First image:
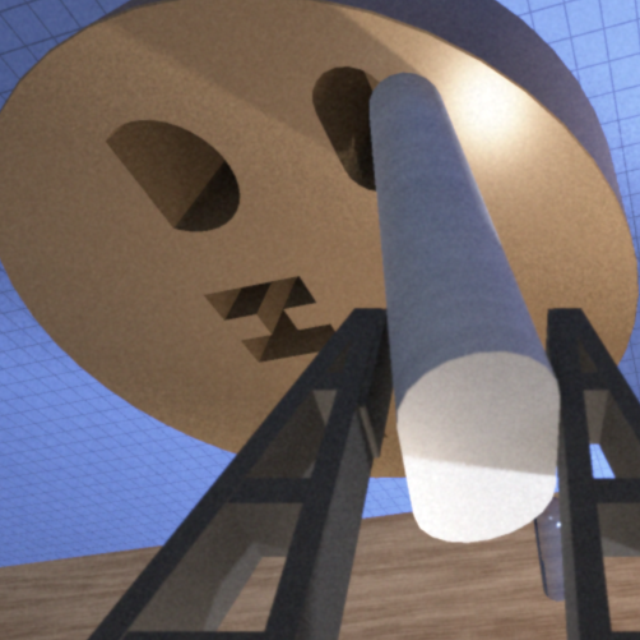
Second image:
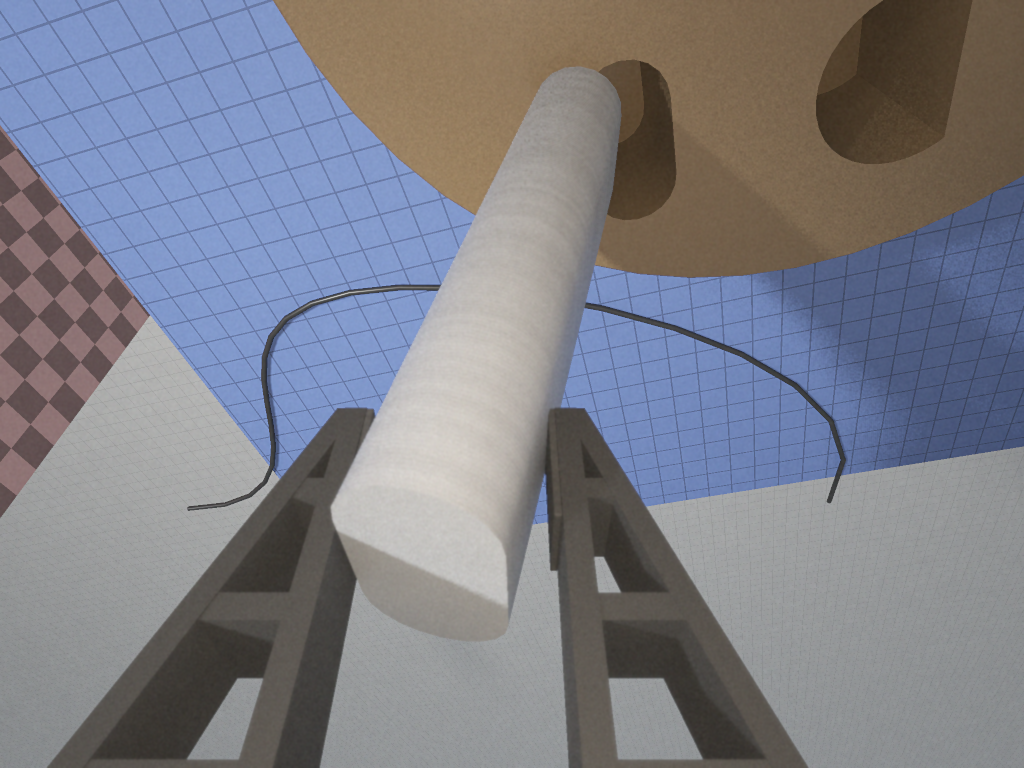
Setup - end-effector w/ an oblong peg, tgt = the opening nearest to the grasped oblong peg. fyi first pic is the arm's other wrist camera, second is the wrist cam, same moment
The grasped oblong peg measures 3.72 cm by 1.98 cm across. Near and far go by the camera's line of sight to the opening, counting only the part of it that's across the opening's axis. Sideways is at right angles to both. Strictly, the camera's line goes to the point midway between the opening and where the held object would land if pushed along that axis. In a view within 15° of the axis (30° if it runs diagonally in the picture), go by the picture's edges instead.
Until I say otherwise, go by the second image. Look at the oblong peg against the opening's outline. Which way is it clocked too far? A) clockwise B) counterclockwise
A

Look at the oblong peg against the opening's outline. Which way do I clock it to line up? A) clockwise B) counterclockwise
B

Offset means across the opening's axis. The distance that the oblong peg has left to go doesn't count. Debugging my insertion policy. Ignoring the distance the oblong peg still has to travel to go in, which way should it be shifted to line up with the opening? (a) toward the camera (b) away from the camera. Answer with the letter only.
b

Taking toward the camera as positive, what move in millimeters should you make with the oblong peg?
-5.0 mm

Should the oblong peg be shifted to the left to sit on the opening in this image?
No

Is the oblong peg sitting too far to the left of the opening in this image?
Yes

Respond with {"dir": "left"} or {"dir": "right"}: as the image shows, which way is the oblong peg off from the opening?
{"dir": "left"}

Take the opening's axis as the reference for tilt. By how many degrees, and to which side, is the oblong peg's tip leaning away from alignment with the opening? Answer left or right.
14 degrees, right
